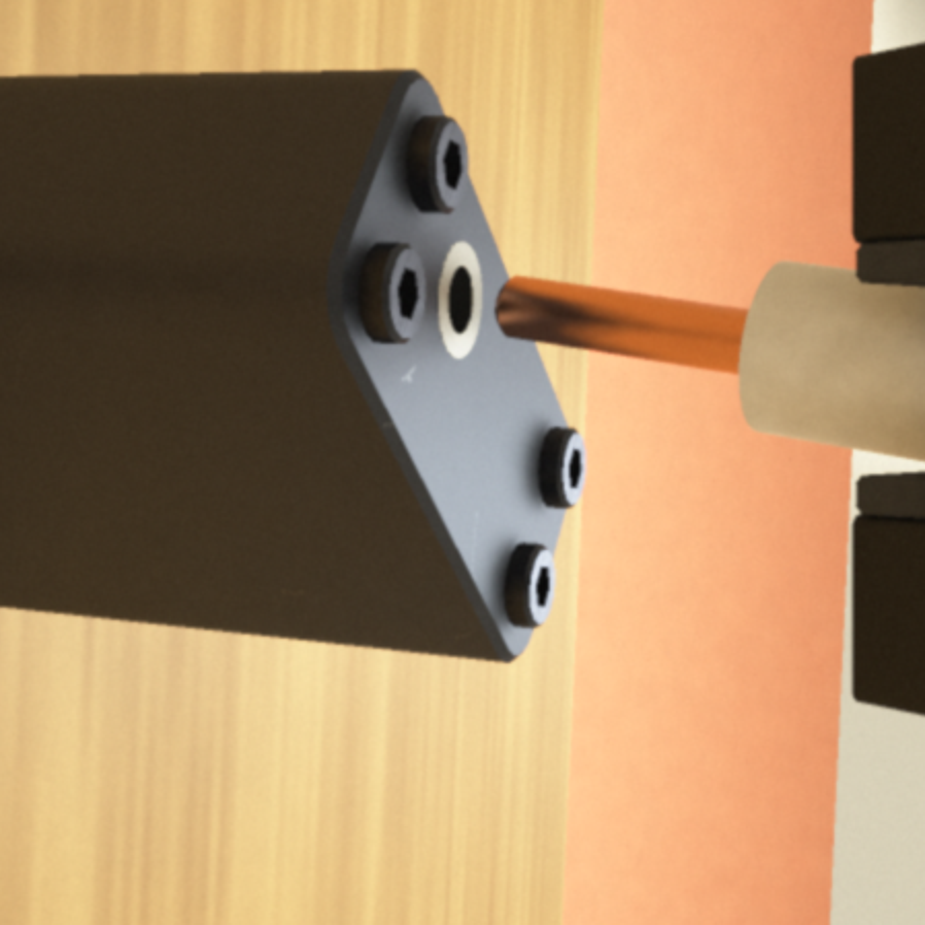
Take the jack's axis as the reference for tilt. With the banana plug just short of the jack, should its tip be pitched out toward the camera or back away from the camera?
Out toward the camera

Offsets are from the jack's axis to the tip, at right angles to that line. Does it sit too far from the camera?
Yes.

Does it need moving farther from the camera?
No.

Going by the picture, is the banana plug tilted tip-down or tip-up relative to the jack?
tip-up
